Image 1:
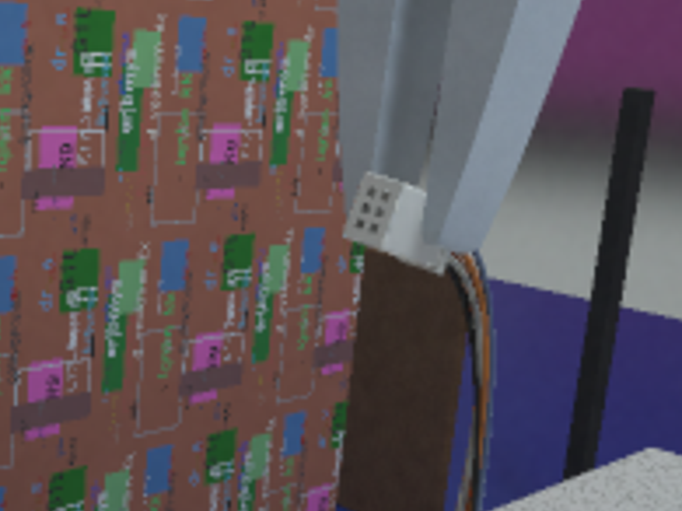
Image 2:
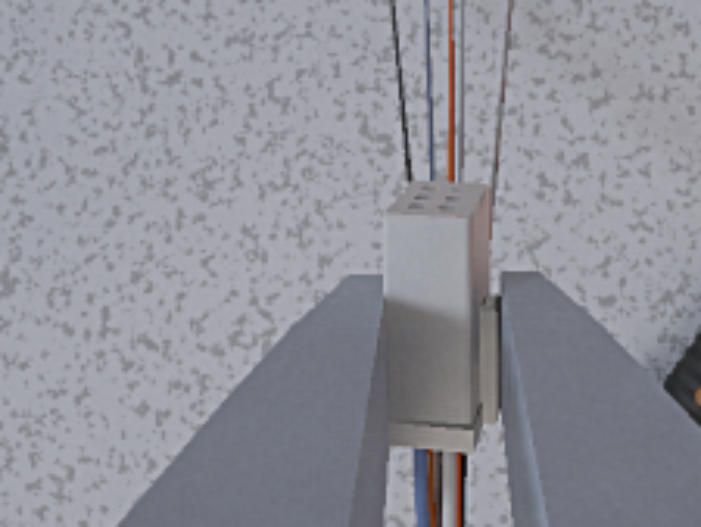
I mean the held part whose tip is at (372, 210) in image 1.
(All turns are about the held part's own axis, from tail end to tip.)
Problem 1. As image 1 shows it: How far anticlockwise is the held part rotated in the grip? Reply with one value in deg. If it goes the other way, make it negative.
-12

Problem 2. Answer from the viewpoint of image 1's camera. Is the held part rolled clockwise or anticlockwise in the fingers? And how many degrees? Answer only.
12° clockwise

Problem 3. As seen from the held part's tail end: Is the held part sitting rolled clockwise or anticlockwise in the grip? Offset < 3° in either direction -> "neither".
Anticlockwise

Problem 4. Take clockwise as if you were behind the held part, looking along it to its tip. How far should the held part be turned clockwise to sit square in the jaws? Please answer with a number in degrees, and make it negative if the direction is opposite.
12
